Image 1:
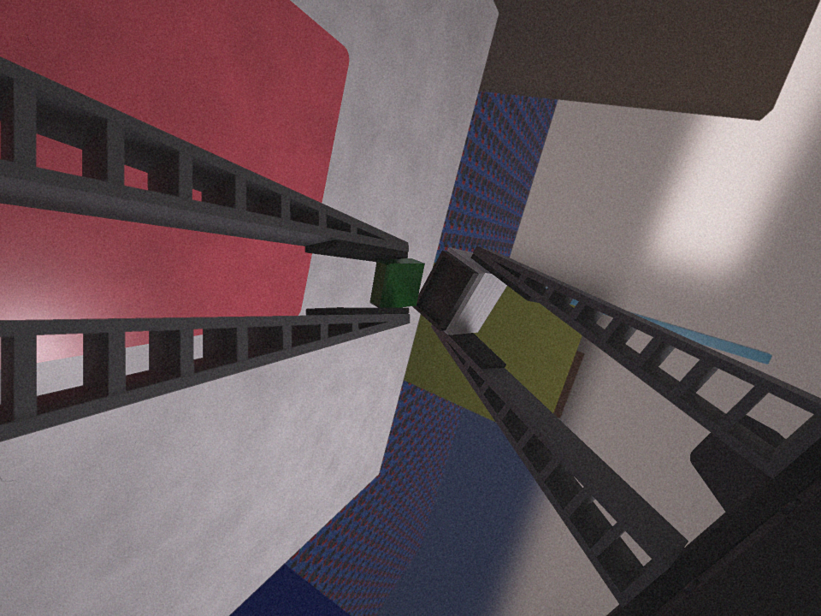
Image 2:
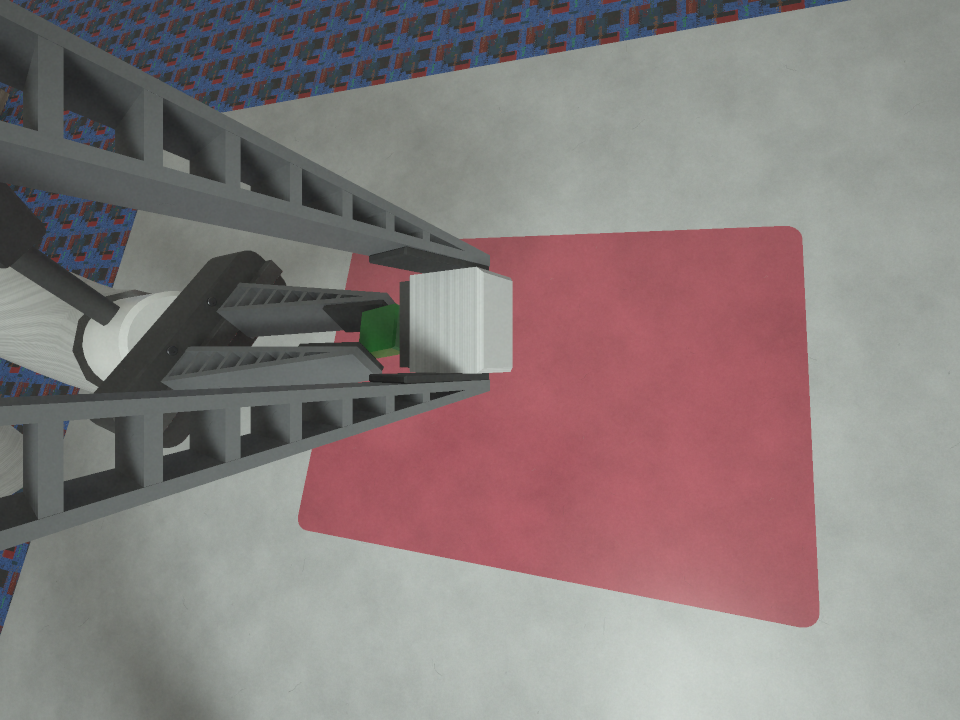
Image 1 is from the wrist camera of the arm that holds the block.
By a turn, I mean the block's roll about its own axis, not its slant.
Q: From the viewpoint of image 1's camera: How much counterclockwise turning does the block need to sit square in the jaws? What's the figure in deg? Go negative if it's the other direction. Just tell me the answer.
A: 22

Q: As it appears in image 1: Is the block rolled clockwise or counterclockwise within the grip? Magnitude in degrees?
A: 22 degrees clockwise

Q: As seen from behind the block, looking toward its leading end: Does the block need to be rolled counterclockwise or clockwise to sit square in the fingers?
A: Counterclockwise
